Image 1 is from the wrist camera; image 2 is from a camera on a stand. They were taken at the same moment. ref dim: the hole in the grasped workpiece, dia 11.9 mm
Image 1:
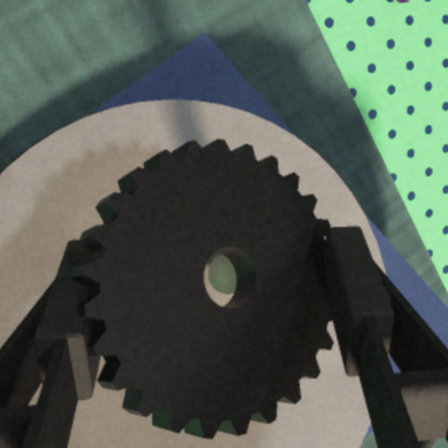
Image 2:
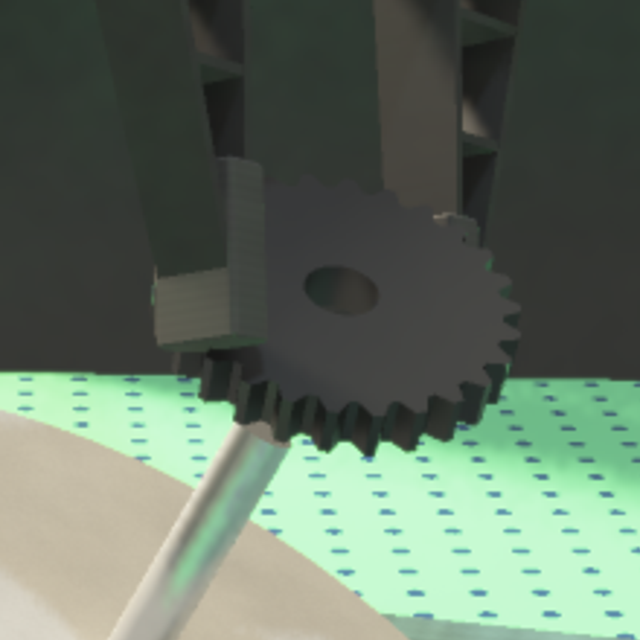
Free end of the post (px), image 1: (228, 273)
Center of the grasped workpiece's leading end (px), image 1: (211, 280)
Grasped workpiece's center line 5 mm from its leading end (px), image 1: (223, 278)
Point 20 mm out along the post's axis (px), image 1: (229, 272)
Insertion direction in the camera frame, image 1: [-0.14, 0.26, 0.96]
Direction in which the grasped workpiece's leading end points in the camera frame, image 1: [-0.58, 0.29, 0.76]
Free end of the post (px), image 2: (265, 430)
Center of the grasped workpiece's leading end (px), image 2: (332, 331)
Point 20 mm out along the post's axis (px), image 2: (326, 326)
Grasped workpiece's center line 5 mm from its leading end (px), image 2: (338, 307)
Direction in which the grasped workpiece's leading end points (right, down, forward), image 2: [-0.25, 0.67, 0.69]
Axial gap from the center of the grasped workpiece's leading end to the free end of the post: 18.8 mm
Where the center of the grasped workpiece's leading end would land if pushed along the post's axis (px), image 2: (275, 428)
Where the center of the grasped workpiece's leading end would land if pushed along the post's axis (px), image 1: (212, 279)
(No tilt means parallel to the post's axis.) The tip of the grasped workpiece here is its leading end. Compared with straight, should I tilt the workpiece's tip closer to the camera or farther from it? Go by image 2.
Closer to the camera.
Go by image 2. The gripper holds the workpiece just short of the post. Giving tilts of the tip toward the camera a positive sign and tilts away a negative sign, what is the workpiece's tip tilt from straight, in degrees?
-25°
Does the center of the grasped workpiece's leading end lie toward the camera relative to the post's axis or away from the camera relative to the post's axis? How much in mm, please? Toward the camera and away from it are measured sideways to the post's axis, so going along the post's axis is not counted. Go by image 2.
3.8 mm away
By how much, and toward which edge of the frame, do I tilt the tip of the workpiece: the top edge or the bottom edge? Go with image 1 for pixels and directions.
5° toward the top edge
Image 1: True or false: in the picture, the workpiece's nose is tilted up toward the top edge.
False
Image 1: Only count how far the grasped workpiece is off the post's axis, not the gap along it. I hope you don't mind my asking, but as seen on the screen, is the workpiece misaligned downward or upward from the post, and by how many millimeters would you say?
Downward, 1.5 mm
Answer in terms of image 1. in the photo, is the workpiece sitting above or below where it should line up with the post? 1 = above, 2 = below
2
